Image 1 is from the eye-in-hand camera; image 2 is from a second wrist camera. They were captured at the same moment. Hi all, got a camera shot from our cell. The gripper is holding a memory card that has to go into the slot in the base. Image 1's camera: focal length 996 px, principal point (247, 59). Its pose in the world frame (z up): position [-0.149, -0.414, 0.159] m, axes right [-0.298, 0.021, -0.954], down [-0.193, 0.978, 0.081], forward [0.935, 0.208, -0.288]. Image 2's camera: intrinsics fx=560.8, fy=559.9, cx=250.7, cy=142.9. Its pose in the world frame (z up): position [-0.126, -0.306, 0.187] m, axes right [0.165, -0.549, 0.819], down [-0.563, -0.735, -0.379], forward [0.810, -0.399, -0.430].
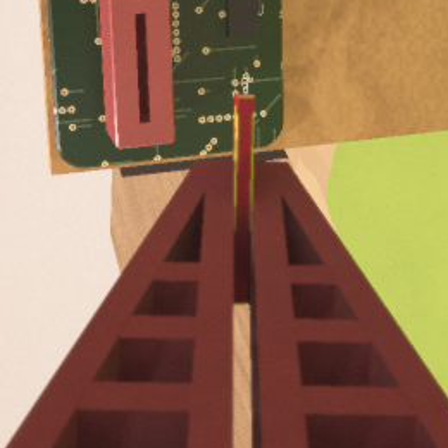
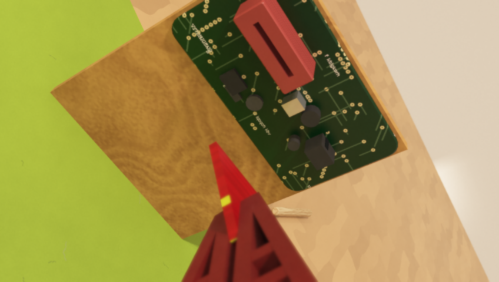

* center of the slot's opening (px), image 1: (142, 68)
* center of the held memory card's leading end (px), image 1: (239, 175)
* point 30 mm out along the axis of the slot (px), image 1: (174, 100)
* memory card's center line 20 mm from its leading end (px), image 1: (241, 189)
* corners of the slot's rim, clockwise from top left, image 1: (134, 13), (146, 13), (150, 122), (139, 123)
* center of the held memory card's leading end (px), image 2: (236, 172)
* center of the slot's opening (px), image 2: (273, 50)
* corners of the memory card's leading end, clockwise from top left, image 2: (208, 144), (215, 140), (261, 198), (255, 201)
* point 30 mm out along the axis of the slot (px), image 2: (261, 90)
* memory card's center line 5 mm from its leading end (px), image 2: (240, 185)
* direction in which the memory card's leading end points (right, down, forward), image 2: [-0.19, -0.60, 0.78]
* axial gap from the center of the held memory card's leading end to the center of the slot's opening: 75 mm
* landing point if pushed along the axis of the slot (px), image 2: (274, 48)
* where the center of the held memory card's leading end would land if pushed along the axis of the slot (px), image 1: (139, 71)
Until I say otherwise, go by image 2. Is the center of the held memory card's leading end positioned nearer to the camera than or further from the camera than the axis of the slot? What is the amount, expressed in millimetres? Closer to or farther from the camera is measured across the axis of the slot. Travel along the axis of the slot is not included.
1 mm nearer
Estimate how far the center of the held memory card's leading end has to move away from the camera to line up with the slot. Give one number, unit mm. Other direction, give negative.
1
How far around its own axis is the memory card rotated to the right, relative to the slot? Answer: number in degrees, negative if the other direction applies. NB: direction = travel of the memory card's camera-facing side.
5
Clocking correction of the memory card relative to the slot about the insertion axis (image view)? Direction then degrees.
CCW 5 deg
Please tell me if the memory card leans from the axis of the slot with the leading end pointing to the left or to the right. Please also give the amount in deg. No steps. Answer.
21° left
